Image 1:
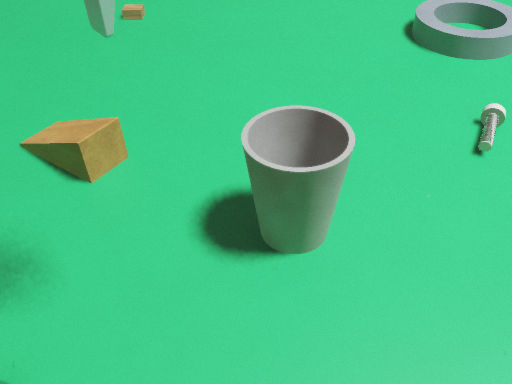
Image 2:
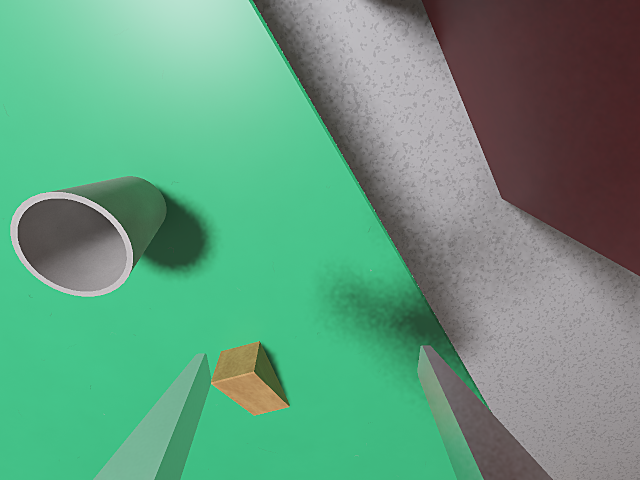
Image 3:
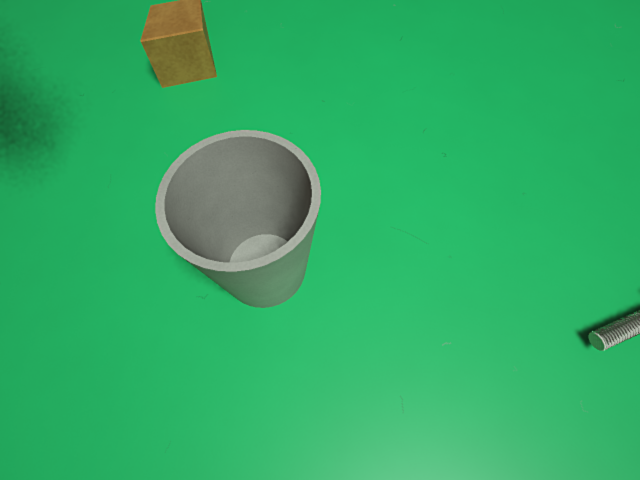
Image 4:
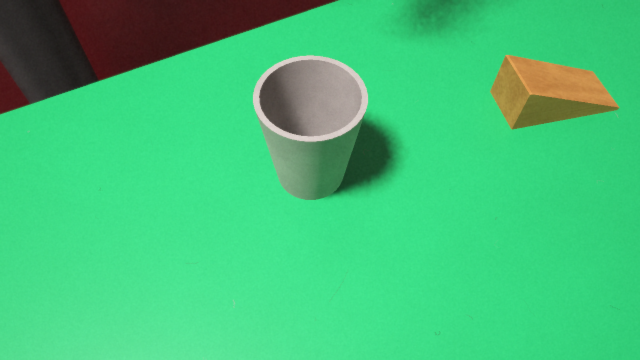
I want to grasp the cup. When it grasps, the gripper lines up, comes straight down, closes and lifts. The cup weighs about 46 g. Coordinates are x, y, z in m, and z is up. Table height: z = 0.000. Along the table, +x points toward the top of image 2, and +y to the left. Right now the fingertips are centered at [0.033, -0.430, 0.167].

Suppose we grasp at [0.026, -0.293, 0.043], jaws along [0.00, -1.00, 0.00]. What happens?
It's held firmly, and lifts cleanly.
